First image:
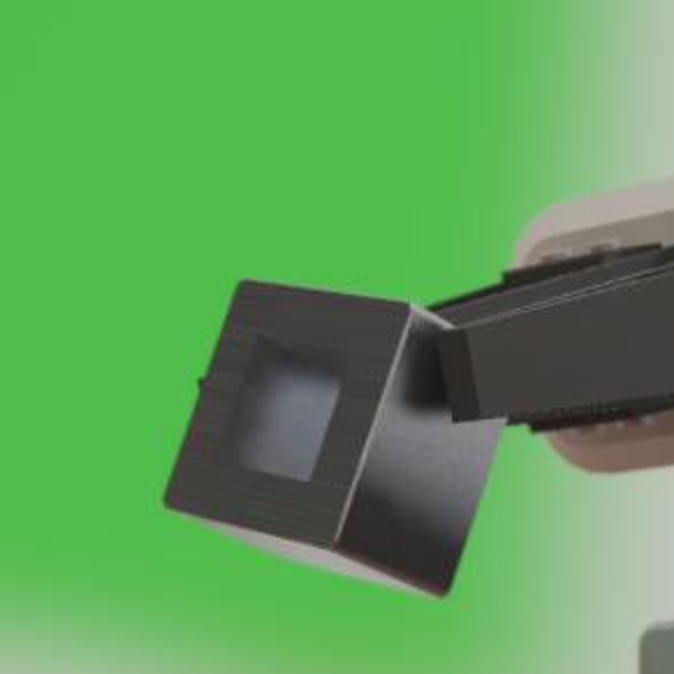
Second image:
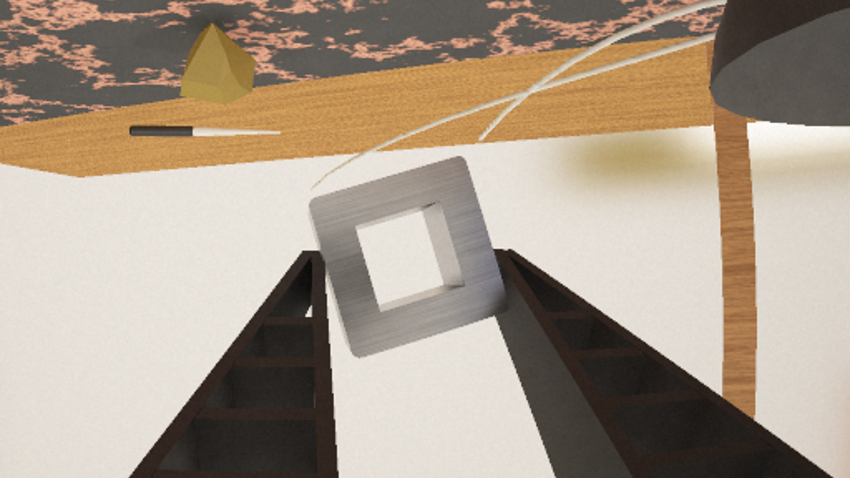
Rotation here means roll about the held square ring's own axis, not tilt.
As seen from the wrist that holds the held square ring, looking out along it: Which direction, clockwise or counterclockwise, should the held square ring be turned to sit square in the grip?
Clockwise

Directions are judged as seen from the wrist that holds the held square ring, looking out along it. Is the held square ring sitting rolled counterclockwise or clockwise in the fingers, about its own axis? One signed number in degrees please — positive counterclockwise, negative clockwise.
+16.2

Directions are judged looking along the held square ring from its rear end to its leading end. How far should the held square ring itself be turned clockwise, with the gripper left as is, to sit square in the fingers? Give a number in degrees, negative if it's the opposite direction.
+16.2
